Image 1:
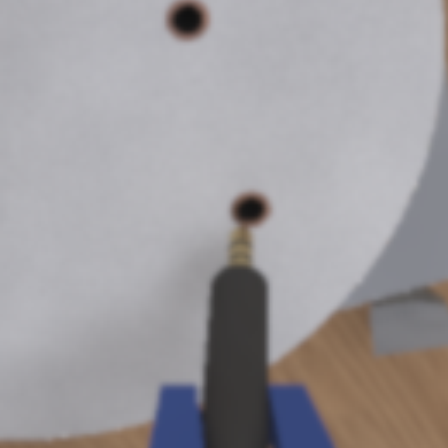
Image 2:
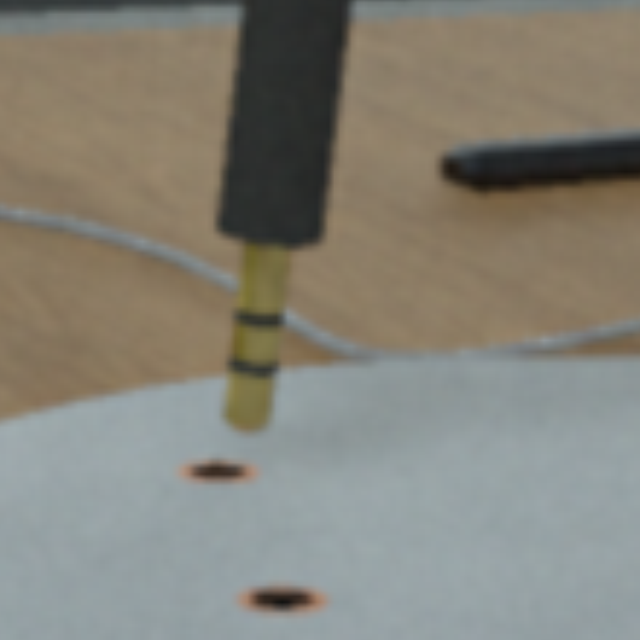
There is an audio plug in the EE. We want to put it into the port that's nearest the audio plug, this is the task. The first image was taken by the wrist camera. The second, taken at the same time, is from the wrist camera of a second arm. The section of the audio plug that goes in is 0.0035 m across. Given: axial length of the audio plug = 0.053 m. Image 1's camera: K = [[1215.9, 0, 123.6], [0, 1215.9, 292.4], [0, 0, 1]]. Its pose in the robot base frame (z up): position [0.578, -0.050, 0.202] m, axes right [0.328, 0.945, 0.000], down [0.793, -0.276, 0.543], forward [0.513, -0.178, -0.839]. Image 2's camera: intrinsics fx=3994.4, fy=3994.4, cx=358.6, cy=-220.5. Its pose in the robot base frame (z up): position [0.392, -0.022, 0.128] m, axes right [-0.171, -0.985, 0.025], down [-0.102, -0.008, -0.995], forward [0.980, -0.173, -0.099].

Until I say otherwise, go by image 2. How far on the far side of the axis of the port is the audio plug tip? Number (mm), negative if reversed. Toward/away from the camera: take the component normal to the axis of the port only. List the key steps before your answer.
Image 2: leading end at (245, 427), port at (218, 472)
Image 1: leading end at (241, 235), port at (250, 209)
Let g be the gap along the axis, d the offset away from image 2's camera, and s the offset to the right in image 2
s ≈ 1.8 mm
In image 2 it looks 3.2 mm out along the axis: 0.96 g + 0.27 d = 3.2
In image 1 it looks 3.3 mm out along the axis: 0.49 g + 0.87 d - 0.02 s = 3.3
Solving: g = 2.7 mm, d = 2.3 mm
So: 2.3

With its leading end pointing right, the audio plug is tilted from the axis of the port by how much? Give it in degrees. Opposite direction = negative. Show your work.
Leading end at (245, 427)
20 mm back along its center line: (279, 150)
If it were straight, that would be at (252, 147)
The difference has a component of 27.6 px right
At about 14.32 px/mm, that's 27.6 / 14.32 = 1.9 mm
Its tail end leans asin(1.9 / 20) = 5° that way, so its leading end points left
So: -5

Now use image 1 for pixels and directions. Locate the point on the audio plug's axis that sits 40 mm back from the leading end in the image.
(234, 412)

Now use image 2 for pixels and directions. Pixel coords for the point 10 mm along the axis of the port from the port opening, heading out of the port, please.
(221, 332)

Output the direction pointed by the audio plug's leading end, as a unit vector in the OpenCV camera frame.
[-0.12, 0.98, 0.12]

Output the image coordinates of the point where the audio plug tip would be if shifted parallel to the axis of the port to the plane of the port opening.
(244, 463)

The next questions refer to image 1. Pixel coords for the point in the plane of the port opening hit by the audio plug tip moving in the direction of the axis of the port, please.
(240, 226)

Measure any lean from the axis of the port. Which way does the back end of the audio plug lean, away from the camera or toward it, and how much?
Toward the camera, 2 degrees.

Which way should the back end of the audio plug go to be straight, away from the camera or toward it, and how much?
Away from the camera, 2 degrees.

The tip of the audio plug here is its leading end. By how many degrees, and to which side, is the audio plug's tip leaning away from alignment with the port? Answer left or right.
6 degrees, right

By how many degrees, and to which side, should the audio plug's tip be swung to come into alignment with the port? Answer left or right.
6 degrees, left

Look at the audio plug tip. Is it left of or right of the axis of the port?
Left
